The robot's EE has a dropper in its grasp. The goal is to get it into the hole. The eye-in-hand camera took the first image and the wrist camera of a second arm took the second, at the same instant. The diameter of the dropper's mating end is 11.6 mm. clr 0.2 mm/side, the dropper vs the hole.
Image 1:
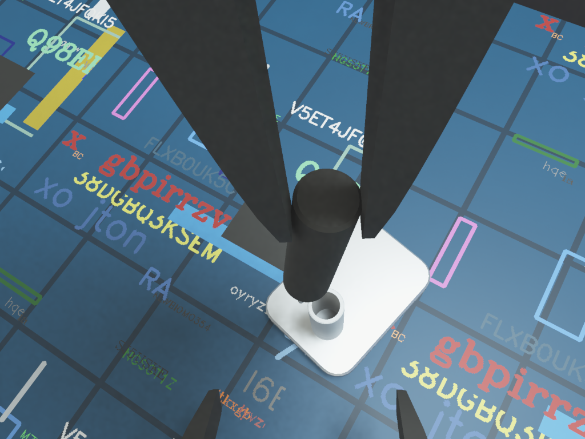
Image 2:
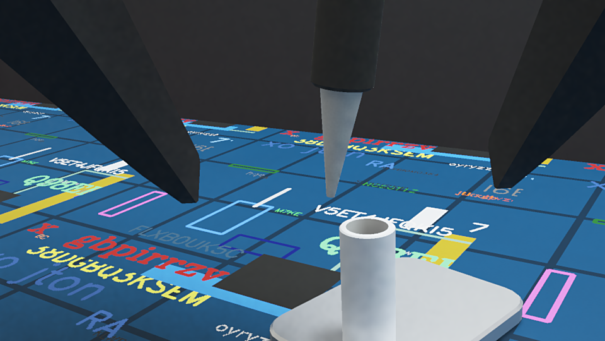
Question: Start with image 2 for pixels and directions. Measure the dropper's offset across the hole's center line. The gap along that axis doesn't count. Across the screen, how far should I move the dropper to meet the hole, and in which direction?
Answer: 10.0 mm to the right
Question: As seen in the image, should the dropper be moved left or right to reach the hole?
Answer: Right
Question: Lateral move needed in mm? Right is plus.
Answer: 10.0 mm
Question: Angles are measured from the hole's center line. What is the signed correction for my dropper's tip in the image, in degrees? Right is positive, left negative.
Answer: 7°
